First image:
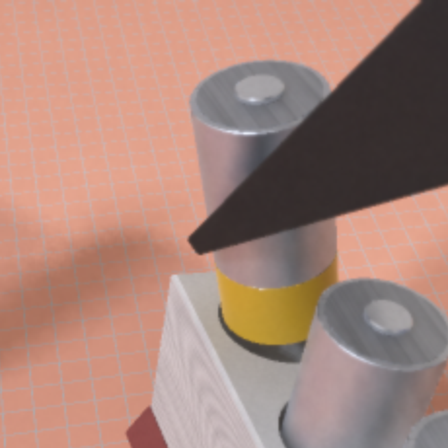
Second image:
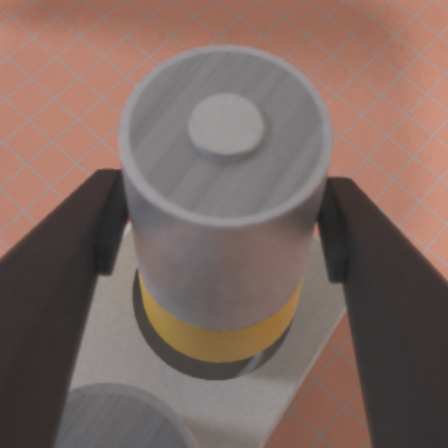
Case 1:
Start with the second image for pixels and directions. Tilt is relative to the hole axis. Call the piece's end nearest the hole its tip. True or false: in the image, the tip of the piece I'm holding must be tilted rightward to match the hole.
False
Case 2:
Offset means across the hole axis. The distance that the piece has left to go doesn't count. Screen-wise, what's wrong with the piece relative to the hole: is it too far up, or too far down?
It's too far up on the screen.
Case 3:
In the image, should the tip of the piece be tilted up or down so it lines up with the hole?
up
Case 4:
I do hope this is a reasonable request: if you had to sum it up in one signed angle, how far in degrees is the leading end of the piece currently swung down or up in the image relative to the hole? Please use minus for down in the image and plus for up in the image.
-12°
